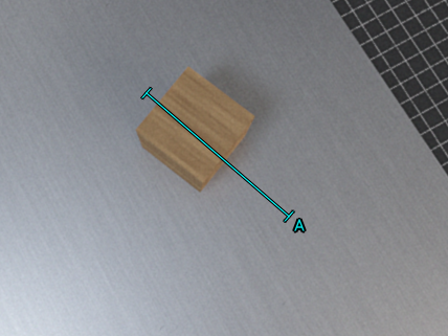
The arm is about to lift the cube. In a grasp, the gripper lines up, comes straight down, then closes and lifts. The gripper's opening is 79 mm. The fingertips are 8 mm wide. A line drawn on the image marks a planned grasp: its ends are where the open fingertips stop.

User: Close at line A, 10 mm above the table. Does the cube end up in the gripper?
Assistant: Yes.
